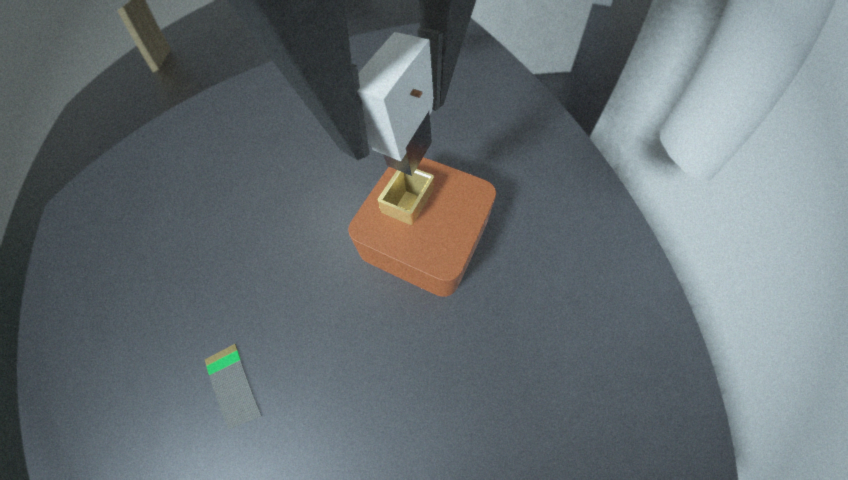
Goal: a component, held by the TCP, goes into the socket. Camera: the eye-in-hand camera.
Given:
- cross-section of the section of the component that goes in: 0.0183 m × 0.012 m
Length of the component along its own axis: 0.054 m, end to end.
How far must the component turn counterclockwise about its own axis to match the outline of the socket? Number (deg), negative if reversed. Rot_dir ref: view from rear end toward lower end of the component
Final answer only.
1

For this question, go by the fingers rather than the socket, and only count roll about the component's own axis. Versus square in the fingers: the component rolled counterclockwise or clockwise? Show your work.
Across its lower end, its midline runs from [398, 150] to [421, 159]
Square in the fingers, that would run from [400, 147] to [419, 162]
So it's rolled about 14° counterclockwise
Final answer: Counterclockwise

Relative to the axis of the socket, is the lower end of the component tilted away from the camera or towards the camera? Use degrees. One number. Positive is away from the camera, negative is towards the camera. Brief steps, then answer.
If it were straight, the component would be seen about 42° from end-on
It's seen about 31° from end-on
Its rear end leans 42 - 31 = 11° towards the camera, so its lower end points away from the camera
Final answer: 11

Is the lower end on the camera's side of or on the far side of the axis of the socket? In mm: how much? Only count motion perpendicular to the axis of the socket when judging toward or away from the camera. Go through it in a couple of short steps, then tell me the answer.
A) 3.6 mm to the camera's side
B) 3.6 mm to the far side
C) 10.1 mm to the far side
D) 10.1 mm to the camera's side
Lower end at [409, 154], socket at [406, 187]
Gap along the axis ≈ 18.6 mm
Pushed straight in, it lands at [412, 180]
Its miss has a component of 6.1 px away from the camera
Scale that way ≈ 1.68 px/mm
Offset = 6.1 / 1.68 = 3.6 mm
Final answer: B

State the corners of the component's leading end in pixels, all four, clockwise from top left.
[407, 135], [430, 143], [412, 176], [388, 166]

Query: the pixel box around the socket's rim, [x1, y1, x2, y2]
[382, 167, 429, 210]

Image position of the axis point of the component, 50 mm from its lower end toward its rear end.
[391, 71]

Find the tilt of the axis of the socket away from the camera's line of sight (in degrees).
36°

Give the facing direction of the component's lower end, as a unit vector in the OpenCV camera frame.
[0.07, 0.23, 0.97]

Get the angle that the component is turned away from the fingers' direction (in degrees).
20°

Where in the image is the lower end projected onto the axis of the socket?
[403, 161]

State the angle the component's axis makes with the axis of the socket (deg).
12°
